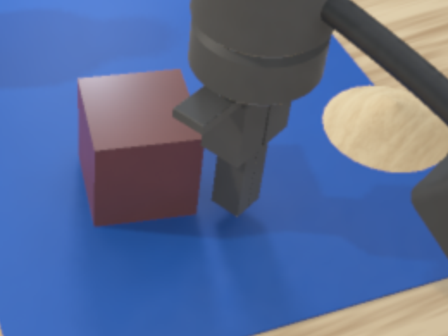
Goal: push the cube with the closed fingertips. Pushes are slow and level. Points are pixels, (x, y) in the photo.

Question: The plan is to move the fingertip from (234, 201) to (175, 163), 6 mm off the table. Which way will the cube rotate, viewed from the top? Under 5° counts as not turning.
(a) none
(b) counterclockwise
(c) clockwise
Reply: b
